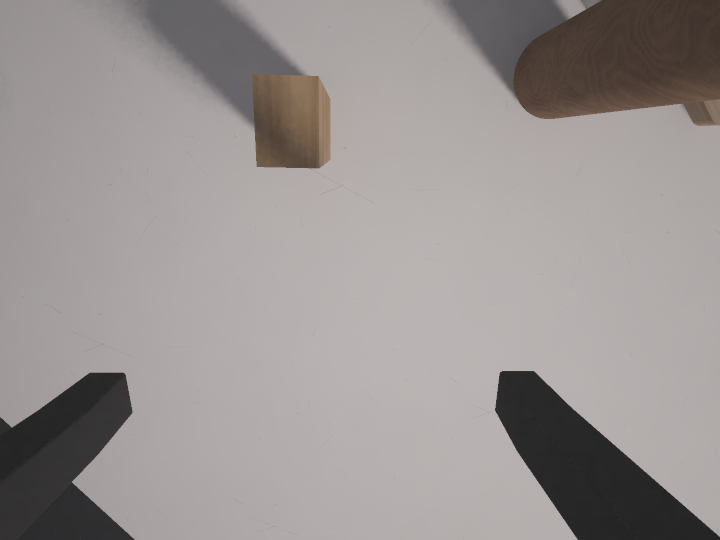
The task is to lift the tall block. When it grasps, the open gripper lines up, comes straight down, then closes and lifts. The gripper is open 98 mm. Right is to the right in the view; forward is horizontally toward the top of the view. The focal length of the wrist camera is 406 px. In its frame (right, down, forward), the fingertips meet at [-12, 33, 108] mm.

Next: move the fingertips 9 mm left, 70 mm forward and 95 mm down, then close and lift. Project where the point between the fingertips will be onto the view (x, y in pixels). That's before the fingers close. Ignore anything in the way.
[308, 127]

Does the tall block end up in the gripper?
Yes

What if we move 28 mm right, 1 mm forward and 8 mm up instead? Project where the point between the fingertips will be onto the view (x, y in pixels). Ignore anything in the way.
[424, 406]

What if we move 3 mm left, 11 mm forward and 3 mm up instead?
[298, 363]
